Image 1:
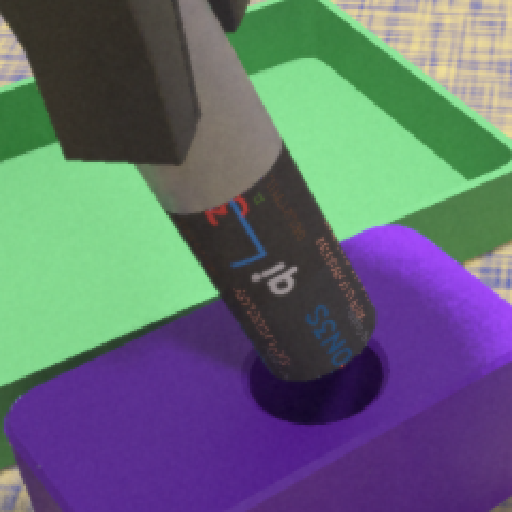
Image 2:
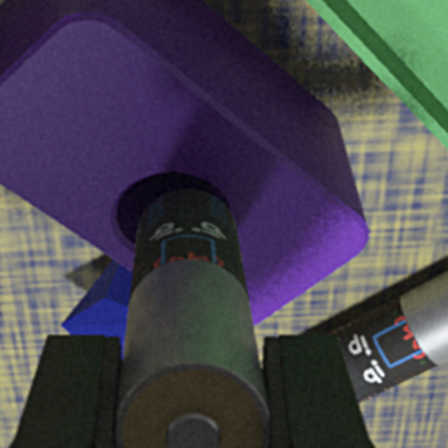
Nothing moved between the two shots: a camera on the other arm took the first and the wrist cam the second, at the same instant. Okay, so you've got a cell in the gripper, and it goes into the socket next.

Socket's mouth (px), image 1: (315, 371)
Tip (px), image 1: (321, 337)
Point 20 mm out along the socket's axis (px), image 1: (307, 280)
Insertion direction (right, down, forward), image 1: [0.01, 0.68, 0.73]
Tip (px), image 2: (187, 236)
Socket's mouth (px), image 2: (171, 218)
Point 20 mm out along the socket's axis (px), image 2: (172, 289)
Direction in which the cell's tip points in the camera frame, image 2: [-0.02, -0.20, 0.98]
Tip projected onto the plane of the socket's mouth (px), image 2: (186, 220)
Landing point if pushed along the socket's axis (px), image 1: (323, 358)
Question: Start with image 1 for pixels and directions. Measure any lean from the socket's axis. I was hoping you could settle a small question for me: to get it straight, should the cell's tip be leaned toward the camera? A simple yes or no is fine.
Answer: No
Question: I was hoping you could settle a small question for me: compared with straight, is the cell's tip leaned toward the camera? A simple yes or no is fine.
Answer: Yes
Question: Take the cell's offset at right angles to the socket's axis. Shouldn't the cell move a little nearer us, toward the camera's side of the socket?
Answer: Yes
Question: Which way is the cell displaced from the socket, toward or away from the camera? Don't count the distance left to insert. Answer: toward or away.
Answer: away
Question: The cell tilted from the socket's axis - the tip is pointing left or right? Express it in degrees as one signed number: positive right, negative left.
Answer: +21
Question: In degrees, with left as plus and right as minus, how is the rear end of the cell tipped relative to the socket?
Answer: +21°
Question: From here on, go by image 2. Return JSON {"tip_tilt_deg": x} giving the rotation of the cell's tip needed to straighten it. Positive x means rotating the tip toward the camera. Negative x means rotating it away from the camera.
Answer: {"tip_tilt_deg": 22}
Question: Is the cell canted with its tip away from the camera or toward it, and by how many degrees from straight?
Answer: Tip away from the camera, 22°
